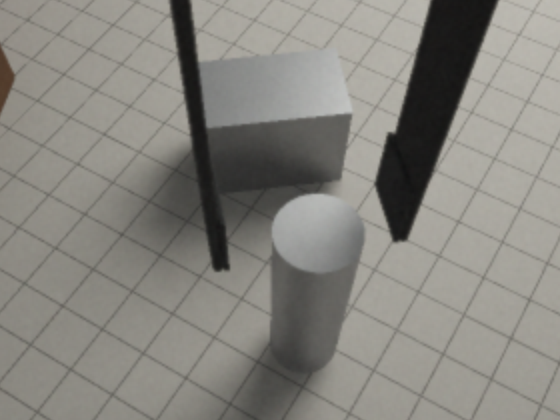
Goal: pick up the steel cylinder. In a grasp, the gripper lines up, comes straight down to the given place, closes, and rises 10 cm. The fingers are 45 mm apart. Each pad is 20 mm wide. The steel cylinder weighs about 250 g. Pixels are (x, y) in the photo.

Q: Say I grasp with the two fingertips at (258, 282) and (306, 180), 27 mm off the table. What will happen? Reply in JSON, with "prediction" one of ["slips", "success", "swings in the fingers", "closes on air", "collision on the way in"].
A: {"prediction": "collision on the way in"}
